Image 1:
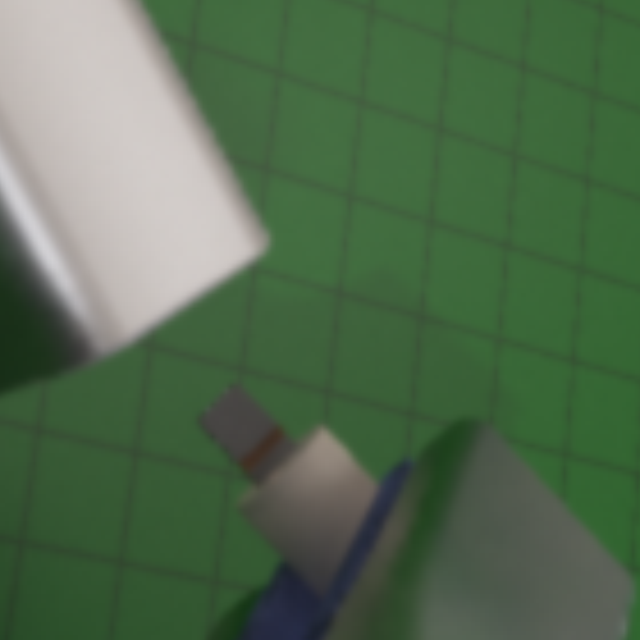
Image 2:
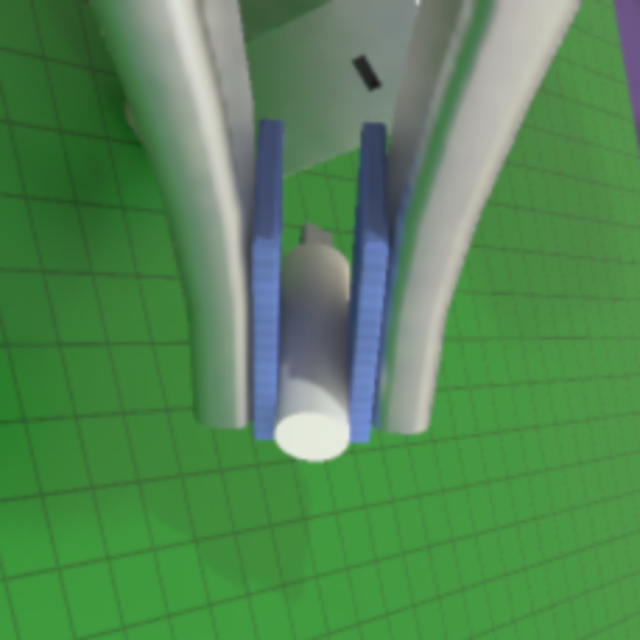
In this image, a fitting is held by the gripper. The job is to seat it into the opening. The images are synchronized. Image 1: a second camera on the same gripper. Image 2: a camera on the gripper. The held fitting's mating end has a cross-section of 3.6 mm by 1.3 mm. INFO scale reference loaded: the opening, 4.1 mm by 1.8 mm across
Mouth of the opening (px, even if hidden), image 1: (117, 323)
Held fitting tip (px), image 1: (216, 401)
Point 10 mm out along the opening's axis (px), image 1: (195, 465)
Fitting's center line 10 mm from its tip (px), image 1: (319, 509)
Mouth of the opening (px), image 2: (366, 73)
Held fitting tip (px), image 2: (316, 231)
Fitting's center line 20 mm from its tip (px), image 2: (313, 361)
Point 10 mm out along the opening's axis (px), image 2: (343, 128)
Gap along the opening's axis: 9.6 mm
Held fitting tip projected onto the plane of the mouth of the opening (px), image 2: (337, 179)
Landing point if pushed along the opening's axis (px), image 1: (146, 275)
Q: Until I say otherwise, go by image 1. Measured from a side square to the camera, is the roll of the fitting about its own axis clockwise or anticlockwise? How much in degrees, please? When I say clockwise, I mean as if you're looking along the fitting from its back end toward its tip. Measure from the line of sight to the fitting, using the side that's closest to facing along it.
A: Hard to tell from this view: probably between 31° clockwise and 8° anticlockwise. I'd look again from closer, or from another side.
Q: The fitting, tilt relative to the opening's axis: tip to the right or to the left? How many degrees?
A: 14° left
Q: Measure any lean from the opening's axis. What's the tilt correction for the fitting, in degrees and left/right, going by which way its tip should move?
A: 14° right
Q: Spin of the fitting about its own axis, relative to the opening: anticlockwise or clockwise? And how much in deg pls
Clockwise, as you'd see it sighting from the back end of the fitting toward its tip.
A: 24° anticlockwise
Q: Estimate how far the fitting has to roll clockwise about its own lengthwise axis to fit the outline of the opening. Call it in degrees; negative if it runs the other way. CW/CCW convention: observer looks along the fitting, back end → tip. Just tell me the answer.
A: +24
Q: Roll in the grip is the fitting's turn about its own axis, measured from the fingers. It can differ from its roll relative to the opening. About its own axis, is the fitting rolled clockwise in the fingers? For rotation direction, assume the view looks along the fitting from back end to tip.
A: Yes
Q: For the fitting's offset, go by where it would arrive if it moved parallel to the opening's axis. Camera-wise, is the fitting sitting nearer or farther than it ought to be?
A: farther
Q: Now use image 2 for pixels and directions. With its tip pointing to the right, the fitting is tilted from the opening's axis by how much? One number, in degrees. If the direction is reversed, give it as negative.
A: -14
